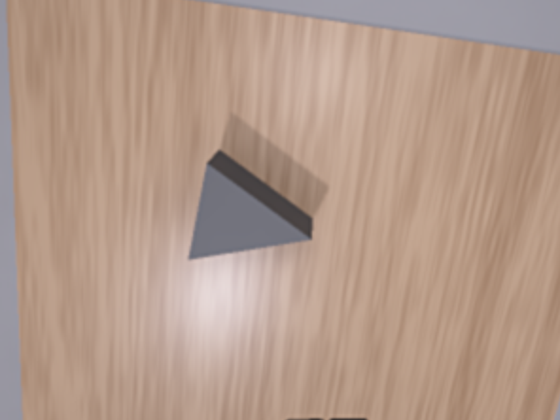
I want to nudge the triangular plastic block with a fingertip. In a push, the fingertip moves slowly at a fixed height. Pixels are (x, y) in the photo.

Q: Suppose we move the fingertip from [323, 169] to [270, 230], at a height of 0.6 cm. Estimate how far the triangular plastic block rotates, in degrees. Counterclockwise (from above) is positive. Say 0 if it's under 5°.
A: -49
